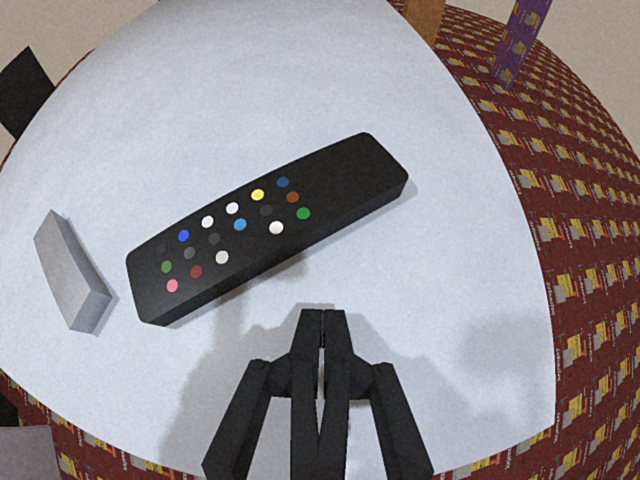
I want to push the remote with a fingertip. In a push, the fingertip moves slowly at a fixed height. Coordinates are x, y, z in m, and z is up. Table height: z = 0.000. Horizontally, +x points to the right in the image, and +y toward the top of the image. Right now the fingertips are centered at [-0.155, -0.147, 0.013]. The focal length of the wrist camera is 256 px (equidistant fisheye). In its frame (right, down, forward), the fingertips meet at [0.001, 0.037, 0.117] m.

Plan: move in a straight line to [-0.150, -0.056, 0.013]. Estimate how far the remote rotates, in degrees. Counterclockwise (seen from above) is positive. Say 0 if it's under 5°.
25

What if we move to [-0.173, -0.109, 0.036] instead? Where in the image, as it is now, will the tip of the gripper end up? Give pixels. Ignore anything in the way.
[279, 225]

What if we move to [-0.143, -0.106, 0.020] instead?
[345, 233]

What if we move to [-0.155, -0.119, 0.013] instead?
[322, 262]
